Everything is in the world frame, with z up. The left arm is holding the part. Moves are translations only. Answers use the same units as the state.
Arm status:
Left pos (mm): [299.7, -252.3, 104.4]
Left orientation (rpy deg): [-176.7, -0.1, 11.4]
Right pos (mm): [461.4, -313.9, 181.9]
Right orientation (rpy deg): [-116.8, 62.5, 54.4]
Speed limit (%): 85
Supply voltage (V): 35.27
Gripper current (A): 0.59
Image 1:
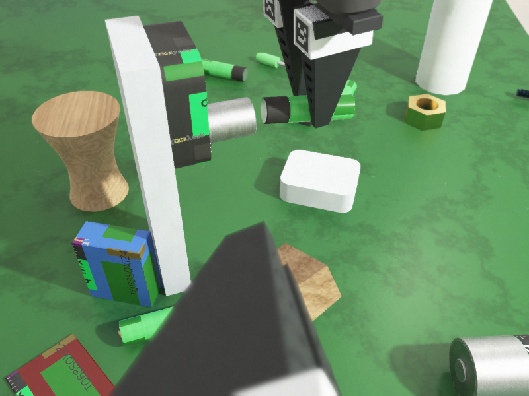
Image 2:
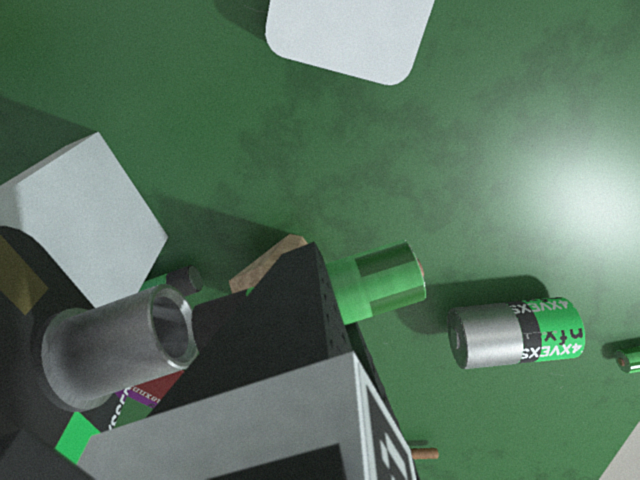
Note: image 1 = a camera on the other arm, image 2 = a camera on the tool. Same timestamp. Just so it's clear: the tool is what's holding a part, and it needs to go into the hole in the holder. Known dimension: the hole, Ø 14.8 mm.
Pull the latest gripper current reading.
0.59 A
